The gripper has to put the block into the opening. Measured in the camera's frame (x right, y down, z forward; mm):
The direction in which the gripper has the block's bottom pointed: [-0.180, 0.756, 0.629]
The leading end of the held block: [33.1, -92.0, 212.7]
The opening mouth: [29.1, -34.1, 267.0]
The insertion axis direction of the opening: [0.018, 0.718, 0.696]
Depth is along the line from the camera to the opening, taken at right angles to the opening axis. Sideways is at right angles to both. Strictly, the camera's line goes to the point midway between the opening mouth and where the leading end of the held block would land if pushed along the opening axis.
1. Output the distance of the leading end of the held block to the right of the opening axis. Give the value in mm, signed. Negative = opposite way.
+5.2

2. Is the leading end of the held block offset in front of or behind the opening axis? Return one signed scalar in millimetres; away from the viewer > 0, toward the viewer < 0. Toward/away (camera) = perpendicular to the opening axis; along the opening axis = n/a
+2.0

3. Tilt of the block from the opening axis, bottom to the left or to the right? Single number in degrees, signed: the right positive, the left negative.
-11

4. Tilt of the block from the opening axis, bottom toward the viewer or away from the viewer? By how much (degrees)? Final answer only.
Toward, 6 deg
